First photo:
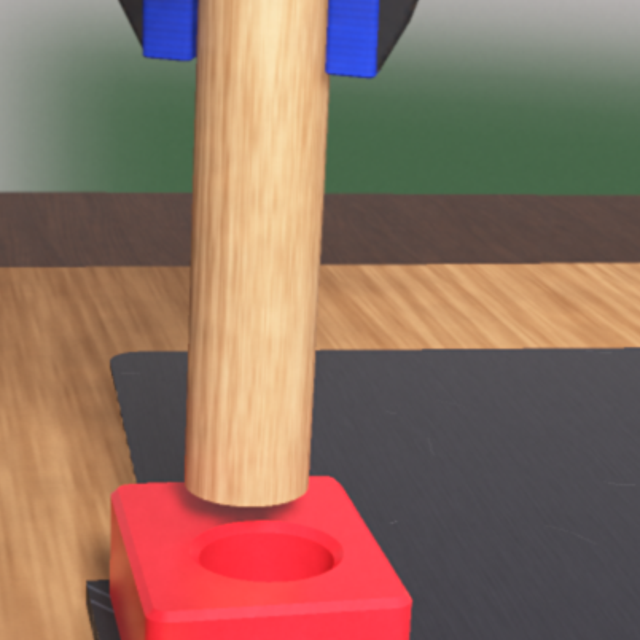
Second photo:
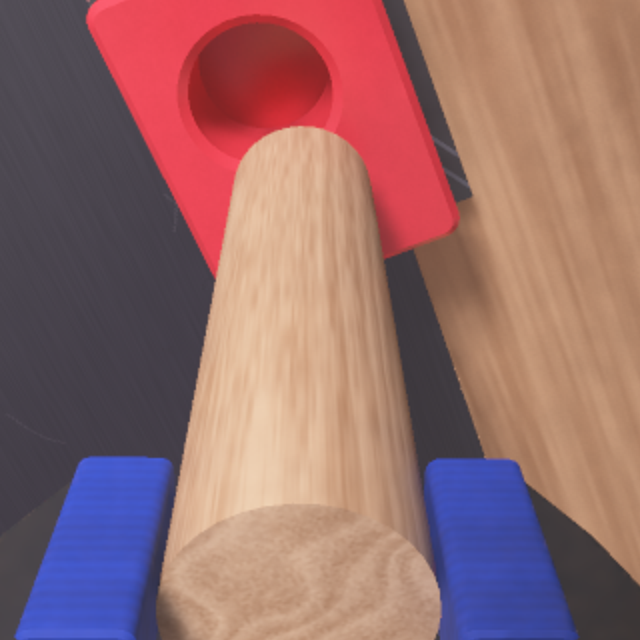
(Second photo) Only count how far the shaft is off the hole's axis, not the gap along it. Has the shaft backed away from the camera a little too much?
Yes
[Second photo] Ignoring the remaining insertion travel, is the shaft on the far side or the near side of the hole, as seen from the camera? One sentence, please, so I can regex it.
It is on the far side.
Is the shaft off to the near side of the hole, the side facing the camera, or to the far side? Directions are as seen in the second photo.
far
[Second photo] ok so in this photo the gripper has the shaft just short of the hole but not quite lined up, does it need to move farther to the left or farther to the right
farther to the left
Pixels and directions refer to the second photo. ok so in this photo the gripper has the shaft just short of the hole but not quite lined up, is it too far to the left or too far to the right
too far to the right
